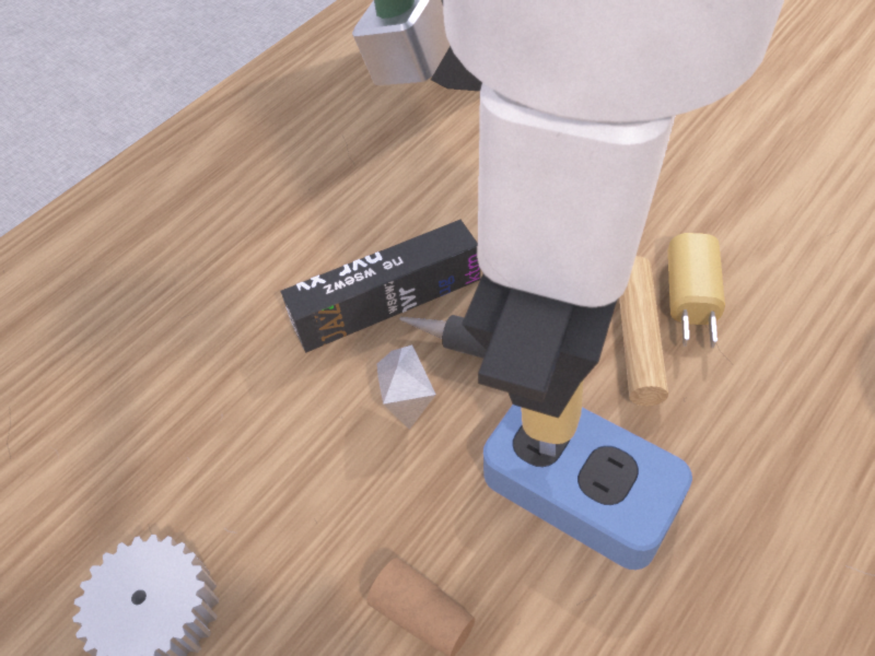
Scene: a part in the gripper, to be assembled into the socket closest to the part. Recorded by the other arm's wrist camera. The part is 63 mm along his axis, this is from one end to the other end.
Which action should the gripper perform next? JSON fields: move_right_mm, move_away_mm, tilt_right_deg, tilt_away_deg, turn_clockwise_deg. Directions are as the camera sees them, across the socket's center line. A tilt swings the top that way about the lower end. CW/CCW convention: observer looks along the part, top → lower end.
{"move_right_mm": -4.2, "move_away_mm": 1.5, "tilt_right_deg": 3, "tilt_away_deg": -1, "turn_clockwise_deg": 14}
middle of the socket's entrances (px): [541, 438]
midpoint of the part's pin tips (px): [551, 440]
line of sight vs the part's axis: 29°
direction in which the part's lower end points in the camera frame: [0.12, 0.61, 0.79]
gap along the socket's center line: 2.0 mm
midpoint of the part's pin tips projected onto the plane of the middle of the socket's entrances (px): [551, 442]
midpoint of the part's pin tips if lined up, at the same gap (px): [542, 436]
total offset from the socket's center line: 4.5 mm
